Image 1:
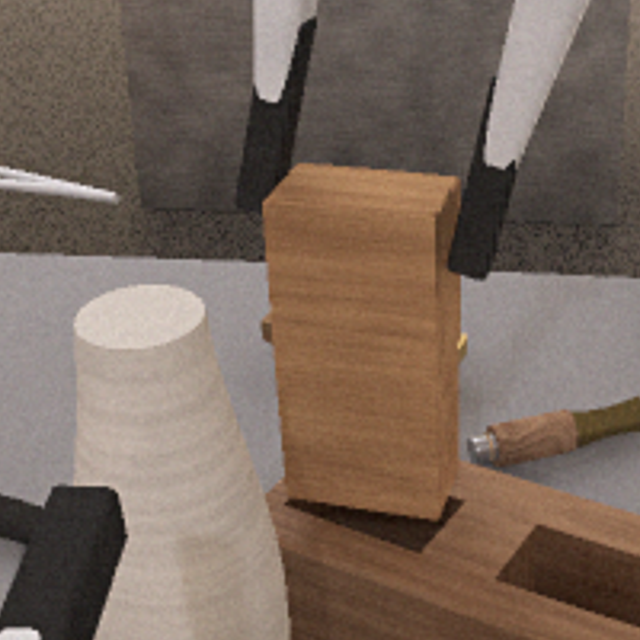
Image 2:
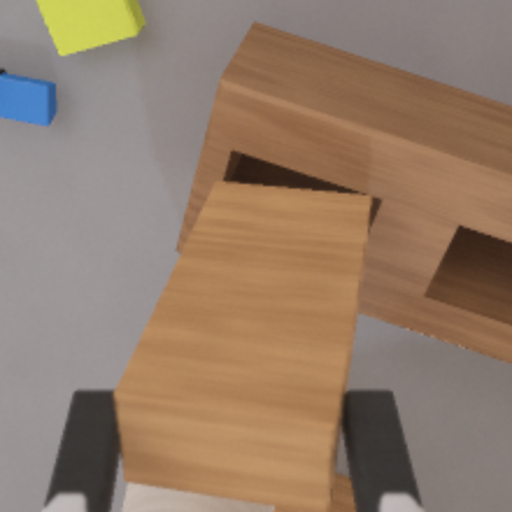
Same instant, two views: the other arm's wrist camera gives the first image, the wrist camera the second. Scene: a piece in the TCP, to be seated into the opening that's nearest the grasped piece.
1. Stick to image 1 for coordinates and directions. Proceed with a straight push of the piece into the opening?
Not yet. Twist the piece 15° clockwise, as seen from its rear end. Then push it straight in.
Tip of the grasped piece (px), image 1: (374, 483)
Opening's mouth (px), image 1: (374, 503)
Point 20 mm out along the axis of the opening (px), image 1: (370, 419)
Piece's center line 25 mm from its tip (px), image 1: (369, 375)
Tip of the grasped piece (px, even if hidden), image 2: (291, 226)
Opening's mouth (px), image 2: (293, 212)
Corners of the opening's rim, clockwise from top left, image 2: (231, 149), (382, 199), (351, 272), (210, 225)
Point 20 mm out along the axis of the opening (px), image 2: (277, 267)
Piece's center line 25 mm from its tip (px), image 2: (269, 299)
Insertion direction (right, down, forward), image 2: [0.21, -0.56, 0.81]
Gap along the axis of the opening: 4.9 mm
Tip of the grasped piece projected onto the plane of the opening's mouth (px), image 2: (294, 213)
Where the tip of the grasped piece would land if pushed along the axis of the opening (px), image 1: (375, 503)
